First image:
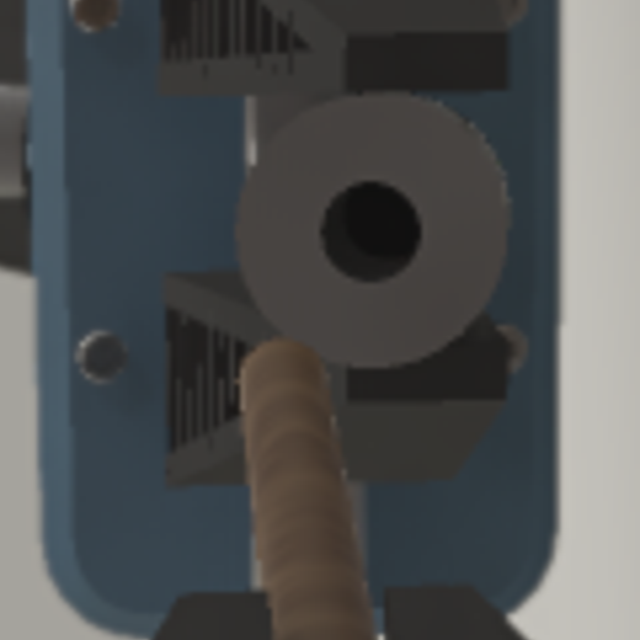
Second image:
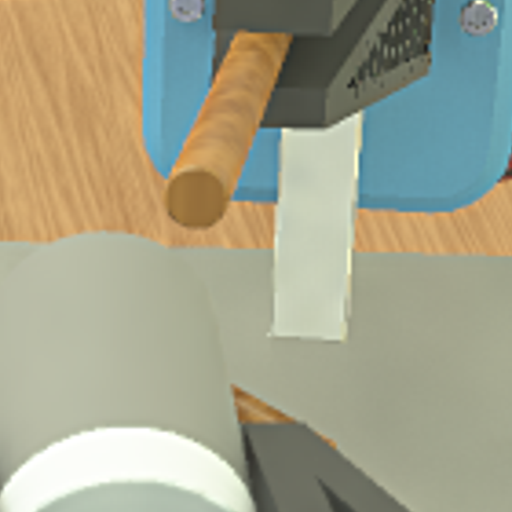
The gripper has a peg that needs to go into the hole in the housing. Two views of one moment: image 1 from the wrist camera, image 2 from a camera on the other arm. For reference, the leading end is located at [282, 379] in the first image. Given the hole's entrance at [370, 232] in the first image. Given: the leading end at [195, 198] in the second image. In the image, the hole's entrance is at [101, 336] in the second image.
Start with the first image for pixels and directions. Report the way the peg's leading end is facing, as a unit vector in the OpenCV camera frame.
[-0.01, -0.39, 0.92]
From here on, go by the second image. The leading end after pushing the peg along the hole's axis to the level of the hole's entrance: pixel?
[212, 278]
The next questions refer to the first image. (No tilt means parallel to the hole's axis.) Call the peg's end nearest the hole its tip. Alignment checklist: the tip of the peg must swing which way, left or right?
right
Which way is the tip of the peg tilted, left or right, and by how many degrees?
Left, 7 degrees
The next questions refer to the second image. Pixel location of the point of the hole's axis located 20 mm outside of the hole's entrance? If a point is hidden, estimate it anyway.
[89, 215]
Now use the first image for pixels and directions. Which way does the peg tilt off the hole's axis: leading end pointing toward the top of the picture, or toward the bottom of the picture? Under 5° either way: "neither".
up
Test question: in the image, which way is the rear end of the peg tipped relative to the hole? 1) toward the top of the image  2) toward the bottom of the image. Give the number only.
2
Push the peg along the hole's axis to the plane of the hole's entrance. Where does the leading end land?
[298, 359]
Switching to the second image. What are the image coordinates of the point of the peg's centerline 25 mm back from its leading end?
[233, 108]
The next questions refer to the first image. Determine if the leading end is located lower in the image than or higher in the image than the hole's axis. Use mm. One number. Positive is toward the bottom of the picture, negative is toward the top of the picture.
+7.9
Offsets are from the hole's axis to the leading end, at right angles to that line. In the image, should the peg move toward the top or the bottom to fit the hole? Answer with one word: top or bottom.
top
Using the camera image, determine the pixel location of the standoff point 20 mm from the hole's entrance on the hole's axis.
[353, 249]
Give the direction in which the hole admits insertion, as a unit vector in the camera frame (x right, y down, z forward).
[0.11, -0.18, 0.98]
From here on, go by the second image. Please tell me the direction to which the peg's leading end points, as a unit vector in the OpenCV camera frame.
[-0.21, 0.44, -0.87]
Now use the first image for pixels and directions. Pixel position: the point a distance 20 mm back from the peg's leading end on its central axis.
[300, 500]
